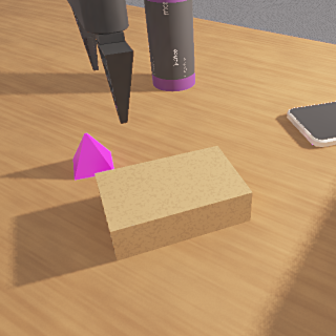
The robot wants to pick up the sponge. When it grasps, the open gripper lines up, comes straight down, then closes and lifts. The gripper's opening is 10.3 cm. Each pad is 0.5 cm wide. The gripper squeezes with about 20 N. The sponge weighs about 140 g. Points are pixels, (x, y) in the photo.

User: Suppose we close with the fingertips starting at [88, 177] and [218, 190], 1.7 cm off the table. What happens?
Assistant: A finger hits the sponge on the way in.
